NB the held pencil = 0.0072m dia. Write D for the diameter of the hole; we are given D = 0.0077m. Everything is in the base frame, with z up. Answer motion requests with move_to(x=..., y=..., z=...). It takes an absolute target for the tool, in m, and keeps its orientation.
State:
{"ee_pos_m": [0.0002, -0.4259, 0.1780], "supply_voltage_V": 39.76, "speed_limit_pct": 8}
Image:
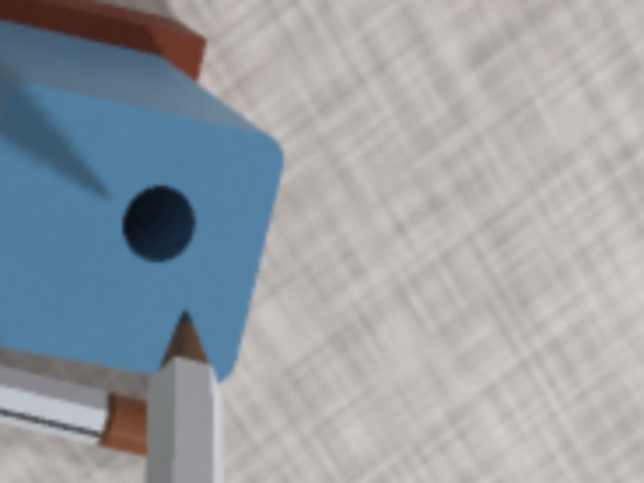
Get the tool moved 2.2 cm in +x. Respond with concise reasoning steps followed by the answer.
Now at [0.0002, -0.4259, 0.1780]
Move by [0.0220, 0.0000, 0.0000]
x: 0.0002 + 0.0220 = 0.0222
y: -0.4259 + 0.0000 = -0.4259
z: 0.1780 + 0.0000 = 0.1780
So: move_to(x=0.0222, y=-0.4259, z=0.1780)
